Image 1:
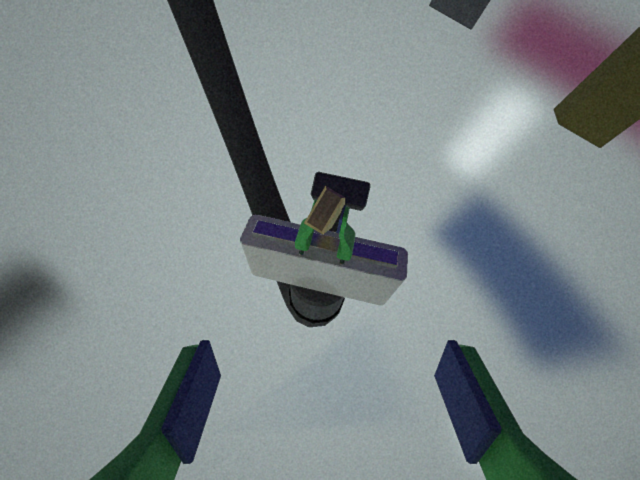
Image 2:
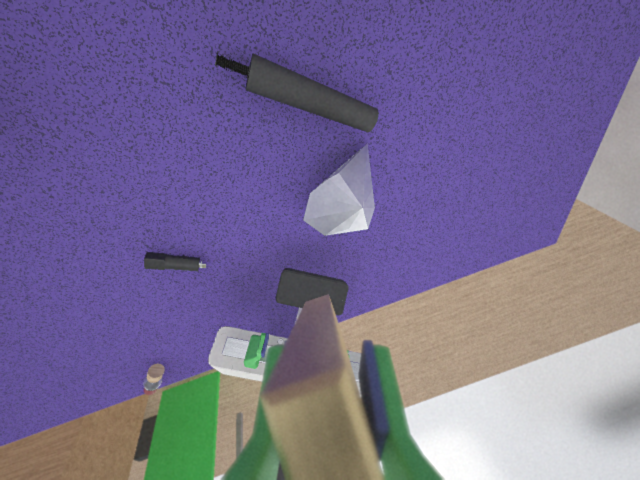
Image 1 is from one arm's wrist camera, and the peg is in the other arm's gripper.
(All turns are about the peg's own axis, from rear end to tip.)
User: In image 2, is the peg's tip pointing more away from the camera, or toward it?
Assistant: away
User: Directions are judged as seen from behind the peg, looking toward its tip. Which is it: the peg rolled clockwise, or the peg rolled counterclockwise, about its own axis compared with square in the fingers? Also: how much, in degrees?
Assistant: counterclockwise, 18 deg
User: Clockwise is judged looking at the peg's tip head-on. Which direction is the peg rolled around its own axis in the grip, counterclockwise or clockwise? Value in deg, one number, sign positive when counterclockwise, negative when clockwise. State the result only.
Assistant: -18
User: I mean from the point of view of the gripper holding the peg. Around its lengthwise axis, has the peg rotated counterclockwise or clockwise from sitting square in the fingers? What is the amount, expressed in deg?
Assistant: counterclockwise, 18 deg
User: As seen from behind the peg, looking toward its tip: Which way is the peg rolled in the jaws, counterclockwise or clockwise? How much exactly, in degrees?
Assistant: counterclockwise, 18 deg
